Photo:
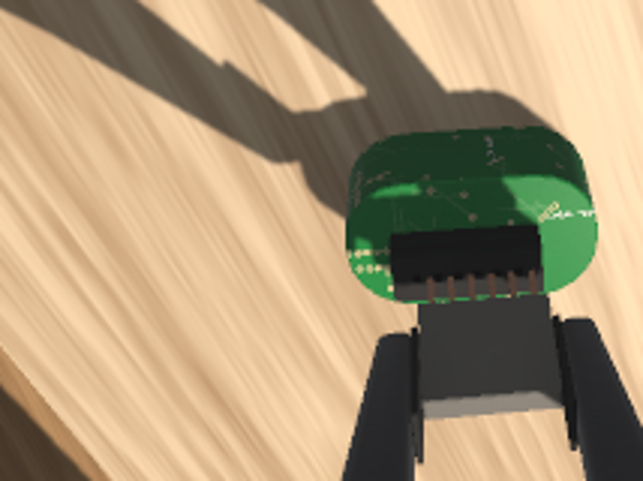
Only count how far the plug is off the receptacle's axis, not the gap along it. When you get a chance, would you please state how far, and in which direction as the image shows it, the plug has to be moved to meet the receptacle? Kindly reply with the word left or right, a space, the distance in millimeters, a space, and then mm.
left 2 mm

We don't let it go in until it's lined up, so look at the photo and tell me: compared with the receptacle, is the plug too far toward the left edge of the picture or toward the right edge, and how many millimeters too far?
Toward the right edge, 2 mm

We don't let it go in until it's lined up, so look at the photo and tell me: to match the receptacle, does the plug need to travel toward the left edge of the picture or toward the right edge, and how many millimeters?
Toward the left edge, 2 mm

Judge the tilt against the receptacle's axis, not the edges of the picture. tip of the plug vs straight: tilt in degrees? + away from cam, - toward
-10°
